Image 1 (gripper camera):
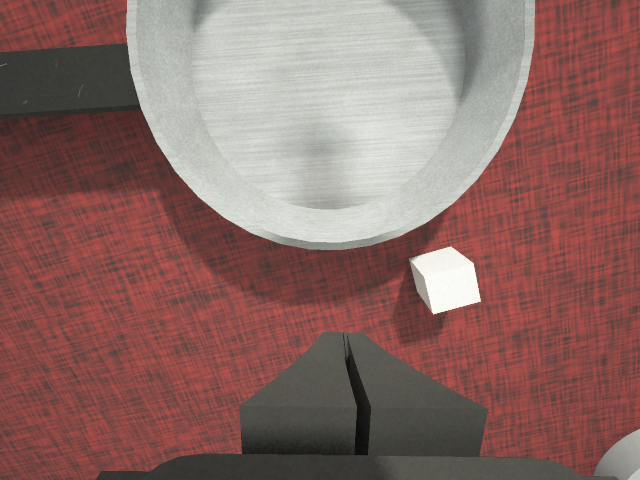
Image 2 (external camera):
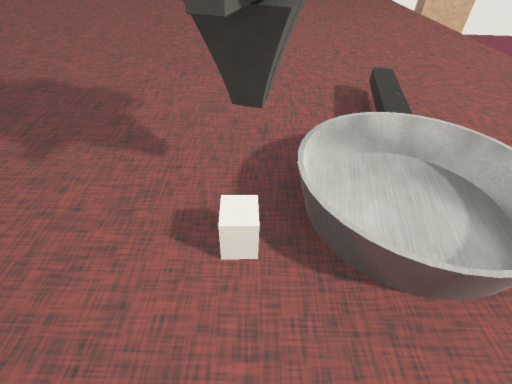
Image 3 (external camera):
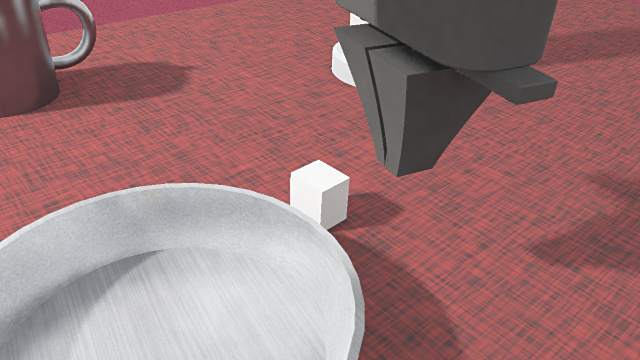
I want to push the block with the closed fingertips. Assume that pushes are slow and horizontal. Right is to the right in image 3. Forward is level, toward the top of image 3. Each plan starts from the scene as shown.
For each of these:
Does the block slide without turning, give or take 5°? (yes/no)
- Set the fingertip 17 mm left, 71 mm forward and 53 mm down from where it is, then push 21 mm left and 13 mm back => no
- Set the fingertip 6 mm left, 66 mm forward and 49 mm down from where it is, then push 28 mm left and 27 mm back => no
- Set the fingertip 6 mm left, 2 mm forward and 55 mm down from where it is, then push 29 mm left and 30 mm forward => no
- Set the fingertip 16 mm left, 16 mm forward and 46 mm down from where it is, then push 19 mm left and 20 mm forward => no
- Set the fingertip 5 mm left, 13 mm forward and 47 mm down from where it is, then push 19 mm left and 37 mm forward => no
